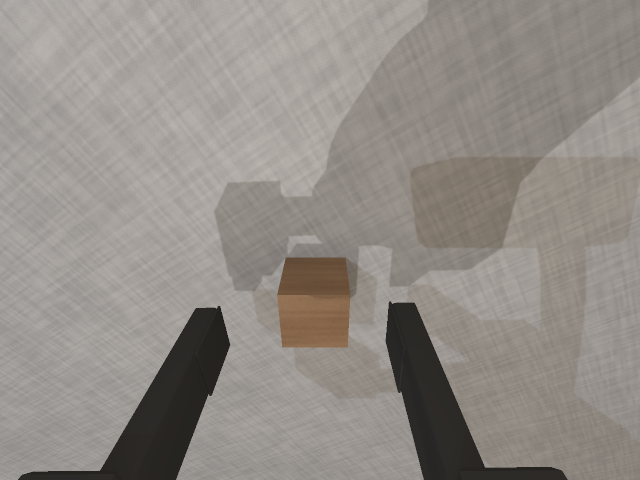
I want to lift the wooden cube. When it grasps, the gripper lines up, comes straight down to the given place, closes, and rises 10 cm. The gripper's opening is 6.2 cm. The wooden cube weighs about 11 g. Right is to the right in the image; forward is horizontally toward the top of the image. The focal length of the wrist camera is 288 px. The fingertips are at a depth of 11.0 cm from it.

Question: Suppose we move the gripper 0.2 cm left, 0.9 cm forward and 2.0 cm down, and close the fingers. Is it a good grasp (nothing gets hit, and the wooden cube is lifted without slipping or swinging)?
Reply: Yes
